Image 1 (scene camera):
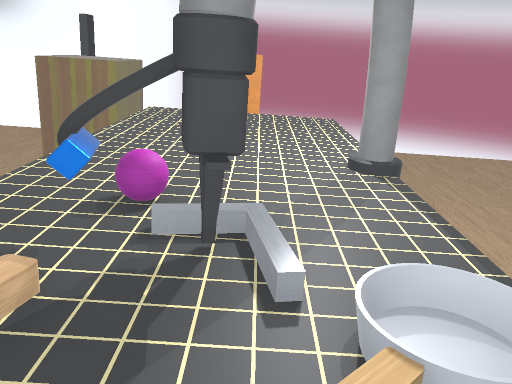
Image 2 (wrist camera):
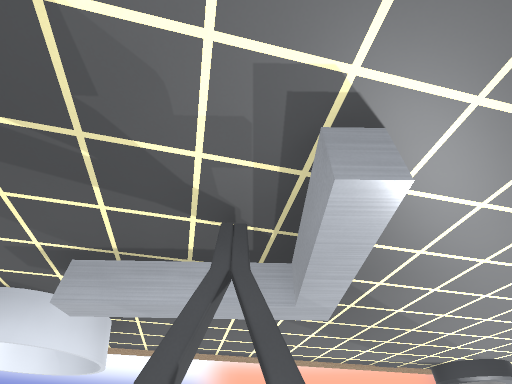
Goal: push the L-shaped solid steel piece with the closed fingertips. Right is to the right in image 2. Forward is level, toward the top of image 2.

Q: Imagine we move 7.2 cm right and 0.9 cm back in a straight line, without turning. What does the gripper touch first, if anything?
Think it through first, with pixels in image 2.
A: Path of the gripper's tip: (234, 231) to (385, 244)
Height above the table: 0.6 cm to 0.6 cm
After 2.4 cm, a finger hits the L-shaped solid steel piece at (308, 267).
Answer: The L-shaped solid steel piece
